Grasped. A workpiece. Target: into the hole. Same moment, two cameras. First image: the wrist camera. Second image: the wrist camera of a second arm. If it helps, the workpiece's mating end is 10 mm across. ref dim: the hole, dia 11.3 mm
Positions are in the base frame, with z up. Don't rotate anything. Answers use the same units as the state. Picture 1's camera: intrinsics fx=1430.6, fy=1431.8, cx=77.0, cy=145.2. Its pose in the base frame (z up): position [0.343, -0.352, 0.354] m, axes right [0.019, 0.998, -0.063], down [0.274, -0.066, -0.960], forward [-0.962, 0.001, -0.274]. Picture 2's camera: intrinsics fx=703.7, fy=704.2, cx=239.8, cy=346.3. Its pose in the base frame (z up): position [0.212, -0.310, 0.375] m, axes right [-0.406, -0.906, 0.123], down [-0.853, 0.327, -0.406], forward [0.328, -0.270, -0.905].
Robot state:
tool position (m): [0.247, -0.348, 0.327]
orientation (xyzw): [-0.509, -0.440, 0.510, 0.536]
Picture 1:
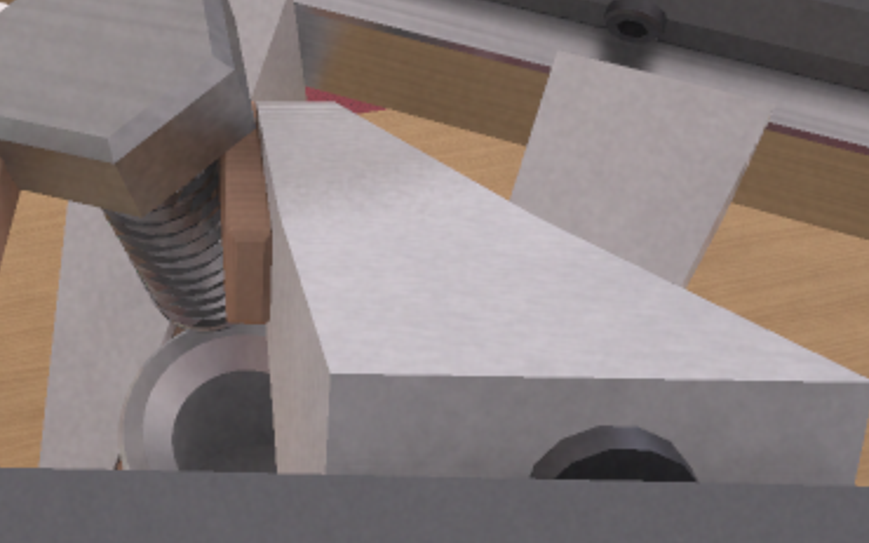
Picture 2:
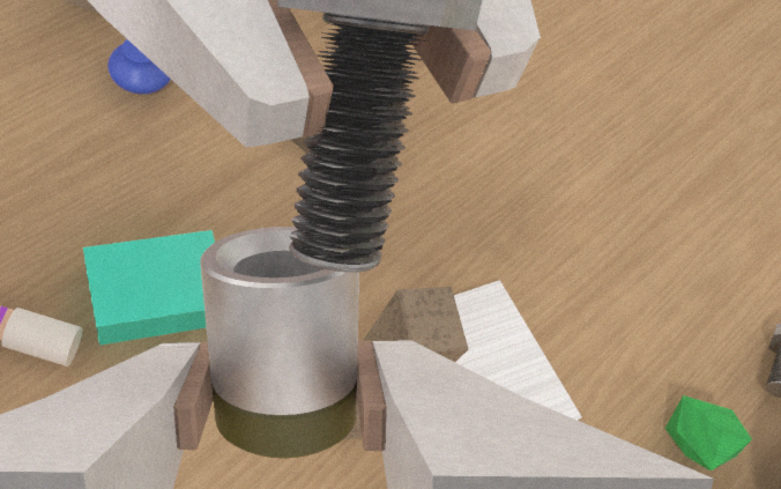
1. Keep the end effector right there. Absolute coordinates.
[0.247, -0.348, 0.327]
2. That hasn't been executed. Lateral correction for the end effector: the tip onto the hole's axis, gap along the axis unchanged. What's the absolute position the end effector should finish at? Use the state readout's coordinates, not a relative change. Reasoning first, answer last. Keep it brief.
Now at [0.247, -0.348, 0.327]
Move by [0.009, 0.001, -0.007]
x: 0.247 + 0.009 = 0.256
y: -0.348 + 0.001 = -0.347
z: 0.327 - 0.007 = 0.320
Answer: [0.256, -0.347, 0.320]
